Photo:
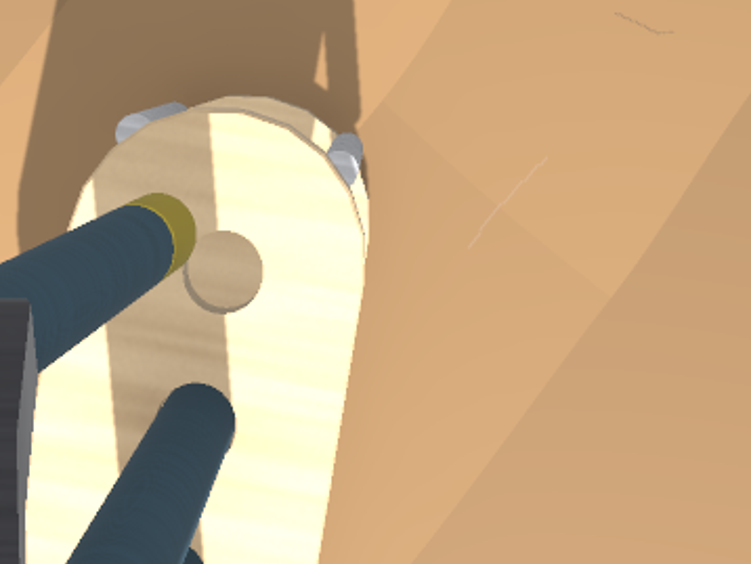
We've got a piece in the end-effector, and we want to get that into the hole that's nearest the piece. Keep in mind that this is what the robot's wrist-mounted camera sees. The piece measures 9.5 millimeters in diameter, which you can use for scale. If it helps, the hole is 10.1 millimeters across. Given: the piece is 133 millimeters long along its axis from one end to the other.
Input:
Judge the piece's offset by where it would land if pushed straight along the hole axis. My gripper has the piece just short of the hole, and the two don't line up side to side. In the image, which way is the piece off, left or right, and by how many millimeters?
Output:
Left, 6.6 mm

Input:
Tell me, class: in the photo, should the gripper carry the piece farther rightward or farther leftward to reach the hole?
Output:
It should carry it farther rightward.

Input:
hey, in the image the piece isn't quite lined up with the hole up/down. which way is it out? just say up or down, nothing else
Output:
up

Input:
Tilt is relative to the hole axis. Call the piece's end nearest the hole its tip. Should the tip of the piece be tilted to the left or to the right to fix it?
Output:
The tip should be tilted to the left.

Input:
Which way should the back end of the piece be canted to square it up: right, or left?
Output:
It should be canted right.

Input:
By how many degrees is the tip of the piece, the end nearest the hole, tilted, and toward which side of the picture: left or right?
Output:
4.3° to the right
